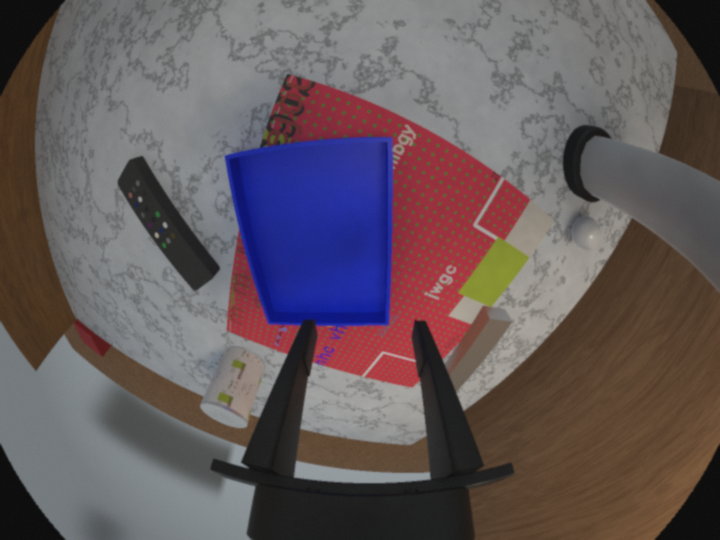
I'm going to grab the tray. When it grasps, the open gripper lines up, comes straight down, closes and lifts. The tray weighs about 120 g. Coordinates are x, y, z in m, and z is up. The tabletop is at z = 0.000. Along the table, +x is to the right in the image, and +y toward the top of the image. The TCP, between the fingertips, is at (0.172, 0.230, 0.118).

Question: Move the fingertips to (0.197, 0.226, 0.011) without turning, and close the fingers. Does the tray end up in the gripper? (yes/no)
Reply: yes

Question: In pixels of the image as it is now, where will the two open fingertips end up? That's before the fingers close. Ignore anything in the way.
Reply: (360, 253) and (421, 254)

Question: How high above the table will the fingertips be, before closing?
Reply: 0.011 m

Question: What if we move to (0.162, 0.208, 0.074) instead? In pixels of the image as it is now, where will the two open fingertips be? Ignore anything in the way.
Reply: (316, 308) and (390, 309)

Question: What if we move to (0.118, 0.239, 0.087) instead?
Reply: (253, 285) and (332, 287)
